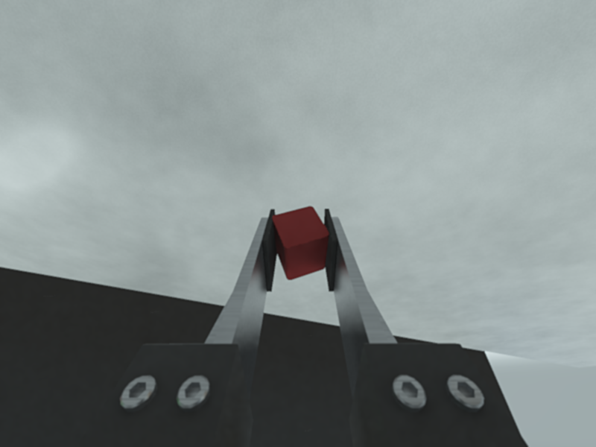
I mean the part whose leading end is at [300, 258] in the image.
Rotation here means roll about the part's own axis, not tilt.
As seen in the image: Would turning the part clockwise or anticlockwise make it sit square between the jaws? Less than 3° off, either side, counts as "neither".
Clockwise
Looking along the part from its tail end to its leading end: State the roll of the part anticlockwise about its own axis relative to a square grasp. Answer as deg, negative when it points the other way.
20
